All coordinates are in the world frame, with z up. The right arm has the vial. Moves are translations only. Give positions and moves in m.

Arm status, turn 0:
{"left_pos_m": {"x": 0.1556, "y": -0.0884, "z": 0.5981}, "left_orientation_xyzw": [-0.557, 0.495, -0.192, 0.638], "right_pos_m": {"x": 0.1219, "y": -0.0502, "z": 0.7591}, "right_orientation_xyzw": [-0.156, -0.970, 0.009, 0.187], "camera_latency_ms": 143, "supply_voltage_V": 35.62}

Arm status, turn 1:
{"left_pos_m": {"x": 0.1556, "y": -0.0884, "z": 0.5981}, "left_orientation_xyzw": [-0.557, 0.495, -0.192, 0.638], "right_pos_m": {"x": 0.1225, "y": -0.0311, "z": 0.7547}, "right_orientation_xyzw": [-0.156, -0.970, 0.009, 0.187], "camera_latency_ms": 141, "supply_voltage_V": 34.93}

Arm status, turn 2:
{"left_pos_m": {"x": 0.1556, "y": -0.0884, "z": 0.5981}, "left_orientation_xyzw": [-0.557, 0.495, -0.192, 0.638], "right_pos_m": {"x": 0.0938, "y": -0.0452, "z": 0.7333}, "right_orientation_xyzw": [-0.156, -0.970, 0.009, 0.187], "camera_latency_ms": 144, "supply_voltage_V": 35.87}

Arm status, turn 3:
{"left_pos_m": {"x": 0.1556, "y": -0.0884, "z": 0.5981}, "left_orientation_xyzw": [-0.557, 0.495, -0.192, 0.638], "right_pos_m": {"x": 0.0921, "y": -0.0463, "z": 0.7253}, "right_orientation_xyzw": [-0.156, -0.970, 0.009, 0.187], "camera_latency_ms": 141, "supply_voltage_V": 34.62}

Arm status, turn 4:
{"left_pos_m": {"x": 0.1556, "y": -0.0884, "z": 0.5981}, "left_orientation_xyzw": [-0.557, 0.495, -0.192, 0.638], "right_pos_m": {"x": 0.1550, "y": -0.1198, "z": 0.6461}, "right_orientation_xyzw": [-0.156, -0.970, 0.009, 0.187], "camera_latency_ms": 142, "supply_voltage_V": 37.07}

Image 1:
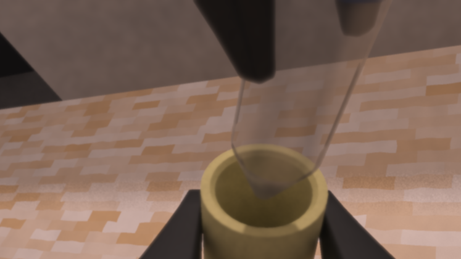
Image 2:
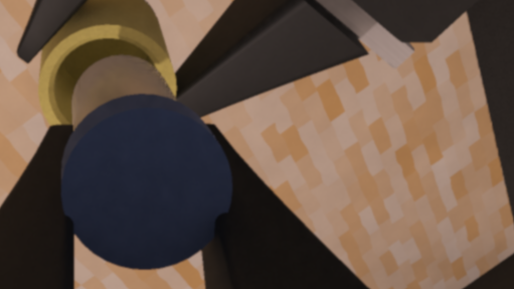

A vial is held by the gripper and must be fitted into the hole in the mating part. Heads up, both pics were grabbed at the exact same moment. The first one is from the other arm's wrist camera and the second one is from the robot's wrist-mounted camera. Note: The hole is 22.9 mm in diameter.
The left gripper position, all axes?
{"x": 0.1556, "y": -0.0884, "z": 0.5981}
